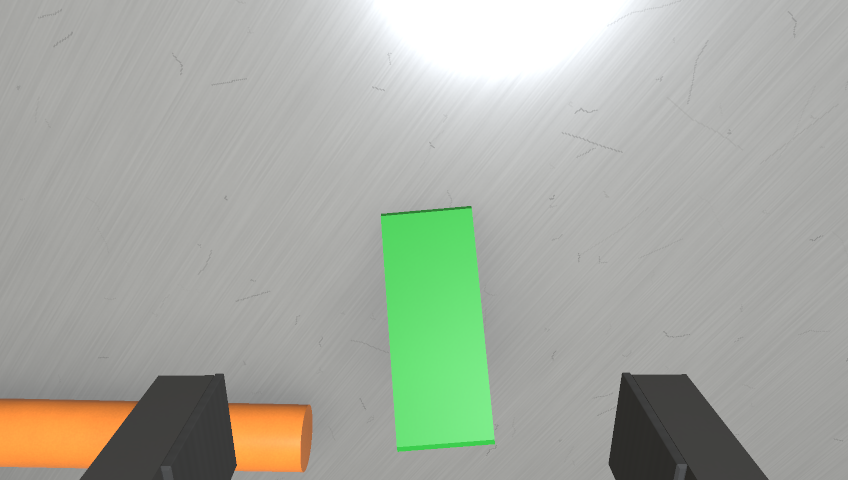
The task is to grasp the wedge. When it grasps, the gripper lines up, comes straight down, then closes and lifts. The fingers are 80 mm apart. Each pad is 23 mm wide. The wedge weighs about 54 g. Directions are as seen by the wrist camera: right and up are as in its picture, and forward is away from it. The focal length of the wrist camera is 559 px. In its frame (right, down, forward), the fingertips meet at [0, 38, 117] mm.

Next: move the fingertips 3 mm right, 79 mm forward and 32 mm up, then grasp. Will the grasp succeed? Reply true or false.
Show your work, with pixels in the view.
Open fingertips: [318, 256] and [547, 256]
Their height above the table: 20 mm
Way in: clear.
Between the pads: nothing. They close 3 mm short of it.
Answer: false

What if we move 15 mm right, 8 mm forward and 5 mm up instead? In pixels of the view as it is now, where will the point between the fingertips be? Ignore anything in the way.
[492, 386]

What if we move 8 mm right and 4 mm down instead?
[463, 437]

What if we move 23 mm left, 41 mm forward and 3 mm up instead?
[342, 361]

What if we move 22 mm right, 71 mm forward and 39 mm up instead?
[488, 236]

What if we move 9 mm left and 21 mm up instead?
[379, 320]

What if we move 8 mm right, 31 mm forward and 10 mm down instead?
[452, 418]
